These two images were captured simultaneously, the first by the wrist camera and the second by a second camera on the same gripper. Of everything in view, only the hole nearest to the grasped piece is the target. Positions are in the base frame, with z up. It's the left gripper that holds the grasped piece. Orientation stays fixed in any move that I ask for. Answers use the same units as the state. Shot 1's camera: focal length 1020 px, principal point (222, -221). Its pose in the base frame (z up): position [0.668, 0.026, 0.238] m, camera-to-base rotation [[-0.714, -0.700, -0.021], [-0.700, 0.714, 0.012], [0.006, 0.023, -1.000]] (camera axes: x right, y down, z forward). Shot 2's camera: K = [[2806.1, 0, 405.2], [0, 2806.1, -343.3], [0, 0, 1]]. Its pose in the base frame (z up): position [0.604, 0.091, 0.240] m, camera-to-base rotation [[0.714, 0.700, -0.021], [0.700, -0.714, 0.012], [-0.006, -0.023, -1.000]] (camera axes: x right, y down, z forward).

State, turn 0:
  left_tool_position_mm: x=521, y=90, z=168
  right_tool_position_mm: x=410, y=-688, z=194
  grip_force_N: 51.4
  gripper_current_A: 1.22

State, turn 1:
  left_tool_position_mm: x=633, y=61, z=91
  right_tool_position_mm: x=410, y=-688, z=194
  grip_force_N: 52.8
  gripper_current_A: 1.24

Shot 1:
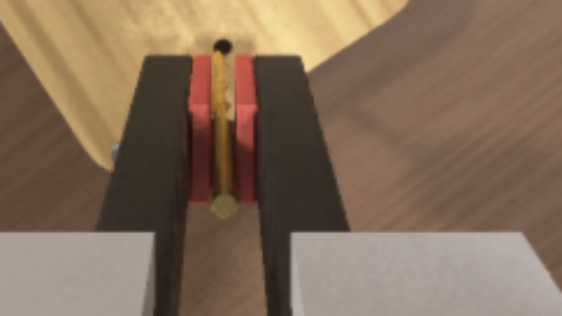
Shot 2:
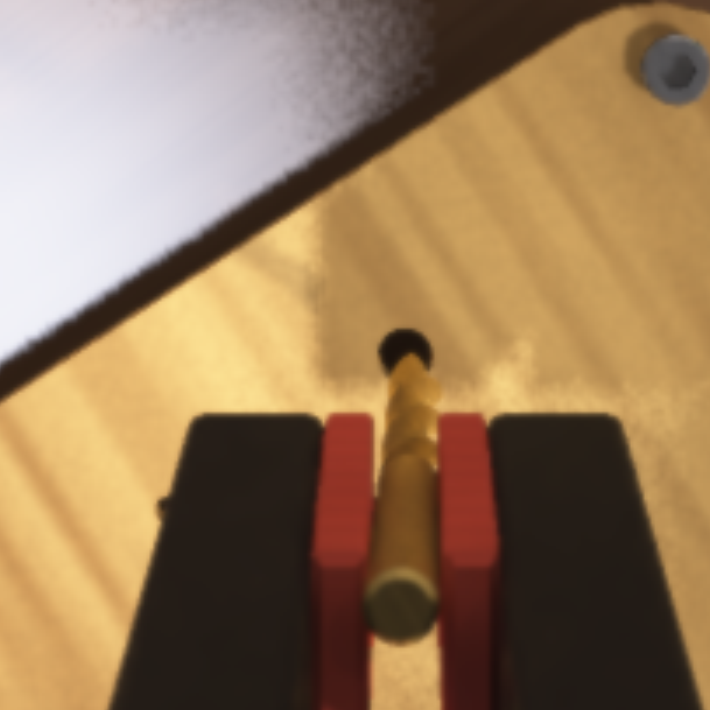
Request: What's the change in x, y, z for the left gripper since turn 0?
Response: x=112, y=-29, z=-77

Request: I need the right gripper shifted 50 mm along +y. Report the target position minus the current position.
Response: x=0, y=50, z=0

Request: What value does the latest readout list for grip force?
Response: 52.8 N

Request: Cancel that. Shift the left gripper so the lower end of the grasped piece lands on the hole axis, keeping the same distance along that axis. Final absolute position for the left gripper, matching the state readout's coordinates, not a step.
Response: x=632, y=61, z=91
